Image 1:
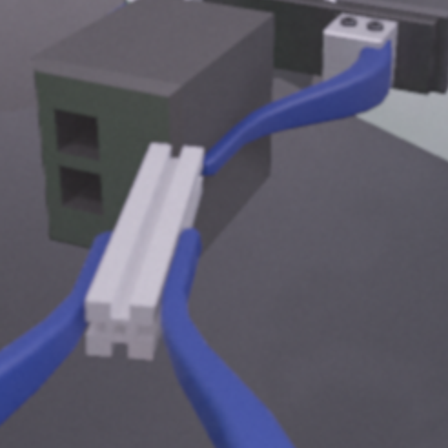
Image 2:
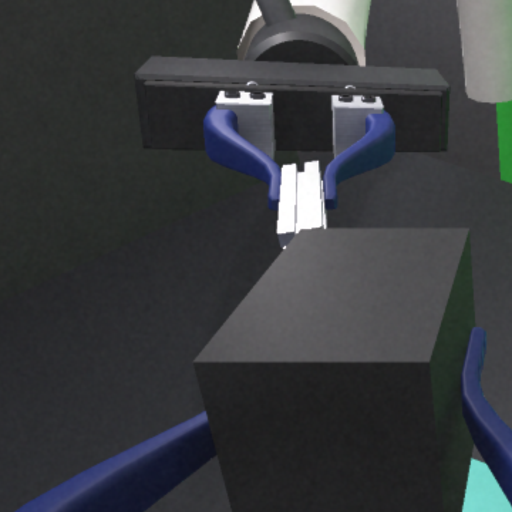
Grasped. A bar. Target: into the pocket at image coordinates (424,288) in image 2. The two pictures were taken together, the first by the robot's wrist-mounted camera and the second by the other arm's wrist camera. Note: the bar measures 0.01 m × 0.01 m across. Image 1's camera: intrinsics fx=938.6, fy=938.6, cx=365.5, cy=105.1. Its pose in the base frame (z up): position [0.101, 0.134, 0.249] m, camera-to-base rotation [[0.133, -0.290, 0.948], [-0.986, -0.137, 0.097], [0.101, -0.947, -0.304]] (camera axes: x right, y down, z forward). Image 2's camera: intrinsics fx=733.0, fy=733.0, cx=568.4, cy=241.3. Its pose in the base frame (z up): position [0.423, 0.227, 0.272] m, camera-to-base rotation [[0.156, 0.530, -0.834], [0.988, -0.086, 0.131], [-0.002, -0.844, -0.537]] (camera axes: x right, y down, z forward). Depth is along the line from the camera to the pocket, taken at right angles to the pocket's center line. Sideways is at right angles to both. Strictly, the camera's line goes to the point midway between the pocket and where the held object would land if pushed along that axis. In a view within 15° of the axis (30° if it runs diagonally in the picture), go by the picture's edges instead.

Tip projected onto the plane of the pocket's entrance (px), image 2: x=287, y=271
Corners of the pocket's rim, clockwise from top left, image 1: x=53, y=108, x=97, y=117, x=100, y=161, x=57, y=151
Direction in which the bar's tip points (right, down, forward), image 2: [0.31, 0.40, -0.86]
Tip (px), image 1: x=176, y=168
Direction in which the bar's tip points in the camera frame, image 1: [-0.01, -0.42, 0.91]
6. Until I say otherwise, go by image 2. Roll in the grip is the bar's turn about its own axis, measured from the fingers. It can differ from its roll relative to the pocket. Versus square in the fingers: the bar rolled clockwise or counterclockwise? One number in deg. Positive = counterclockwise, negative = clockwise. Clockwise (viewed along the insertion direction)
-9.4
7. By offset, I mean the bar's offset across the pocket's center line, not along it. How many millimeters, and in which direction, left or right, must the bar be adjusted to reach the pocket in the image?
28.1 mm, right
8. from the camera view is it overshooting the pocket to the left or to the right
to the left
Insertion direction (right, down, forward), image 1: [0.30, -0.38, 0.88]
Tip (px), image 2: x=304, y=248
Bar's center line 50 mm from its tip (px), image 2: x=304, y=179
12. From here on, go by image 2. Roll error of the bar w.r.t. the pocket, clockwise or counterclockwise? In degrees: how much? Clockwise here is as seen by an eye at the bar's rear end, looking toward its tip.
Clockwise, 3.0°
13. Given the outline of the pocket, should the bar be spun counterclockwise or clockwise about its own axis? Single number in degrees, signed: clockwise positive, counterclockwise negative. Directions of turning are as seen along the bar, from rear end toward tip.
-3.0
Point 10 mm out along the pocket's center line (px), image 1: x=50, y=154
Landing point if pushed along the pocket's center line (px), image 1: x=203, y=143
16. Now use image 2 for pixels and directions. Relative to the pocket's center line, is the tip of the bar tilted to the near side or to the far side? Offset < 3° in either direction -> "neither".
Near side
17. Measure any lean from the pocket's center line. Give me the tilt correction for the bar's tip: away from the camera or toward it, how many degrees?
Away from the camera, 9.8°
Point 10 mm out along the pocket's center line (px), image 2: x=431, y=267
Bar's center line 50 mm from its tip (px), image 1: x=120, y=329
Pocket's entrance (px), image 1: x=77, y=134
